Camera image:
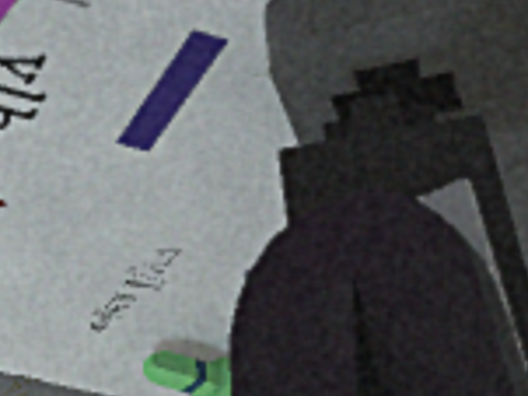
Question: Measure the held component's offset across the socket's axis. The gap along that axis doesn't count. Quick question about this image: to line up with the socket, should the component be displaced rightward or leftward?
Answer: It should be displaced rightward.
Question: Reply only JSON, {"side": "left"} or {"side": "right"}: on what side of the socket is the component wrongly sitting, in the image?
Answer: {"side": "left"}
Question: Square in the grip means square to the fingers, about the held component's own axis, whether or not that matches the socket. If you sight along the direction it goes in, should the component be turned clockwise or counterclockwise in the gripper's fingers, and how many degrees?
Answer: Counterclockwise, 21 degrees
